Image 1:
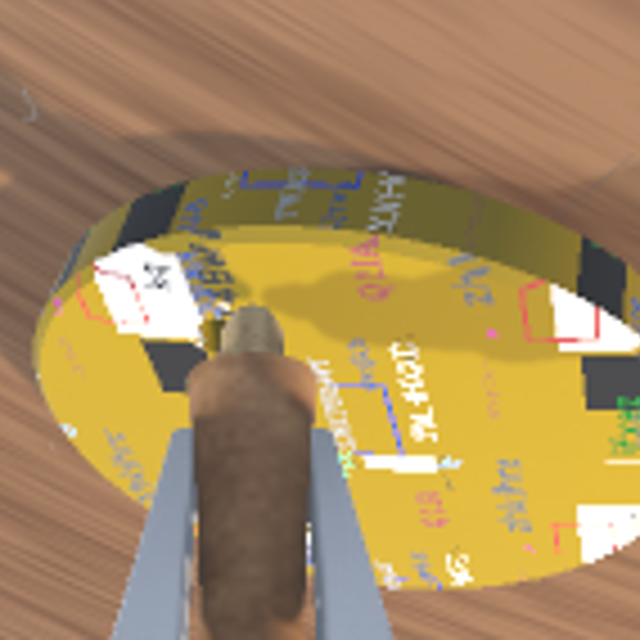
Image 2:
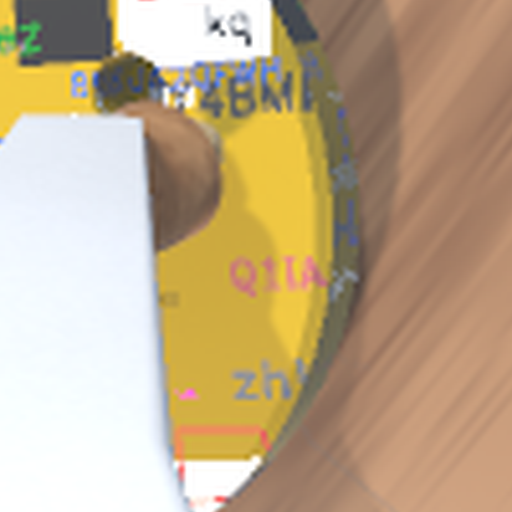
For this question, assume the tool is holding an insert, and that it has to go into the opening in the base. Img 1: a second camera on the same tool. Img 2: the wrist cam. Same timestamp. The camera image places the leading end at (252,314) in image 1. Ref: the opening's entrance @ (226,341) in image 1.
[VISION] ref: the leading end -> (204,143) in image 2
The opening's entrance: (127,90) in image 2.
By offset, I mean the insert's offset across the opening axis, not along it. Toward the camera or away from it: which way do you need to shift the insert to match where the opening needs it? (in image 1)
Away
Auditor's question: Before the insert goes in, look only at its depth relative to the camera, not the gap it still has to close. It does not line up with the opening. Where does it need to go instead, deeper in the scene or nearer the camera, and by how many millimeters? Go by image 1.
Deeper in the scene, 10.3 mm
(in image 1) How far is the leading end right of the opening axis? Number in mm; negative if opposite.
1.8
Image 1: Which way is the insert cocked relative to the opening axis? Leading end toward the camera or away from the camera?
Toward
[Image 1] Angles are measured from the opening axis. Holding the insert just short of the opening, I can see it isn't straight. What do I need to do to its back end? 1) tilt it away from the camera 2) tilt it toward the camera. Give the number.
2
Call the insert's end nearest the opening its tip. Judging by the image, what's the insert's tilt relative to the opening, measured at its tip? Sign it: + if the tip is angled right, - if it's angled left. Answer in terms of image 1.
-15°
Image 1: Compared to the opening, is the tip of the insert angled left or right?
Left.
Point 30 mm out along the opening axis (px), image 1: (152,559)
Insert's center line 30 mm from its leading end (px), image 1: (252,566)
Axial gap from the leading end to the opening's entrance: 2.5 mm
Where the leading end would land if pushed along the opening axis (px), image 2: (214,141)
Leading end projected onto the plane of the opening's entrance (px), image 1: (257,297)
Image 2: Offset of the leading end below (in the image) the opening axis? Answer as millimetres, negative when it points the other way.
6.4
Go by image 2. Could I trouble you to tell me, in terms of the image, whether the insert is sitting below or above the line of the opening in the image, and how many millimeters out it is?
Below, 6.4 mm
